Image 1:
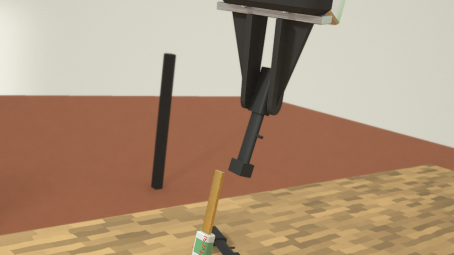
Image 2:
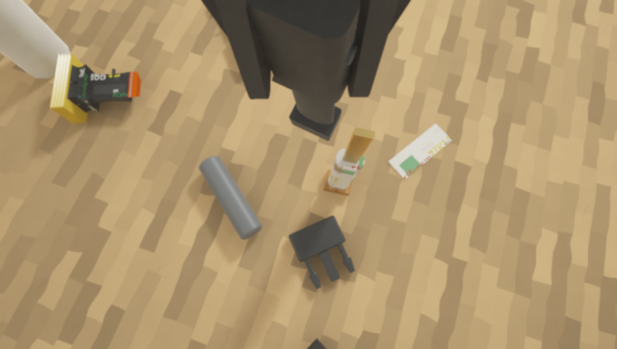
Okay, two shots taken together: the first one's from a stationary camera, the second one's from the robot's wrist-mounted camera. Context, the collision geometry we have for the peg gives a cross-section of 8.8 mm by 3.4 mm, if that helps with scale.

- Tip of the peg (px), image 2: (364, 133)
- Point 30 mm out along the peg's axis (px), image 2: (377, 107)
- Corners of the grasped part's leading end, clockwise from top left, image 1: (227, 170), (238, 172), (250, 178), (239, 175)
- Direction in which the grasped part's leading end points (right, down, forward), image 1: [-0.30, 0.95, 0.03]
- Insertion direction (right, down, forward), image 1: [-0.21, 0.97, 0.10]
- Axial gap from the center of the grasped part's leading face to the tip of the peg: 3.8 mm
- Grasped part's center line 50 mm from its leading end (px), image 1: (257, 114)
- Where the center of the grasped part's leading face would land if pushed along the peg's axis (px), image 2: (315, 122)
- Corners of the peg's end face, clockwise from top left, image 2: (354, 126), (375, 131), (374, 139), (353, 134)
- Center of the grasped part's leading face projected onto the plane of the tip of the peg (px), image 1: (238, 178)
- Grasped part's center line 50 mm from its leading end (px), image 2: (310, 77)

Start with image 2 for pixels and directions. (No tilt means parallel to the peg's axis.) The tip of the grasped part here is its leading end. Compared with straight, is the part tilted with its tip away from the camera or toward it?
It's tilted with its tip away from the camera.

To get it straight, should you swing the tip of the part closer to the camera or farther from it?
closer

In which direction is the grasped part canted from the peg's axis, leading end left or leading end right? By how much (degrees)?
Right, 0.9°
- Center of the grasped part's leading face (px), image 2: (316, 120)

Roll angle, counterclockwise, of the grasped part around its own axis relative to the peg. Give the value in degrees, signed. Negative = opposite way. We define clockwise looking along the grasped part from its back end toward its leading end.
-13.6

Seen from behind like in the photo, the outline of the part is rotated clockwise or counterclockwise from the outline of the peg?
clockwise
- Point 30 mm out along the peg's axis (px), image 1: (227, 136)
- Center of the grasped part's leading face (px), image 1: (239, 174)

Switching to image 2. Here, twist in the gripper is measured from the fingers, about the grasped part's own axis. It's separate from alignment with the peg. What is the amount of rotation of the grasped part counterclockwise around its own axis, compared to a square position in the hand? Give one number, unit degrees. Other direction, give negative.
-26.9
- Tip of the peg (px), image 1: (219, 171)
